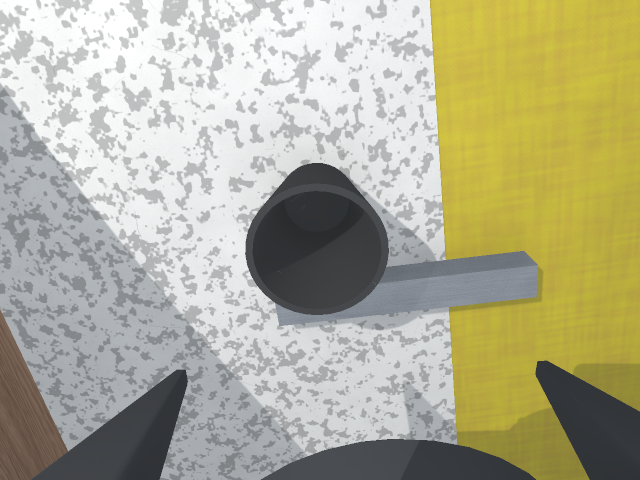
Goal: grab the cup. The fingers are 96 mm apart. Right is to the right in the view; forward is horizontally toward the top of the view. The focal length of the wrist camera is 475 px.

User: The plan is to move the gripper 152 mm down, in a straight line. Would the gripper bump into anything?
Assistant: Yes.

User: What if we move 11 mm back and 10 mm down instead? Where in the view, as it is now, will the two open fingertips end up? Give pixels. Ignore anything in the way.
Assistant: (198, 383) and (516, 375)

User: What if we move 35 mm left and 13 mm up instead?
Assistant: (33, 410) and (418, 400)

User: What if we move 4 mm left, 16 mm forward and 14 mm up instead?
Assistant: (149, 357) and (557, 347)
